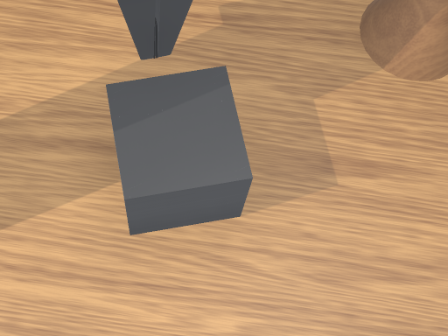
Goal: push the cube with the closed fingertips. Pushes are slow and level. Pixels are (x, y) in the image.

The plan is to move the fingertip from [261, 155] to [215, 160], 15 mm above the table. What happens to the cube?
It slides along with almost no turn.
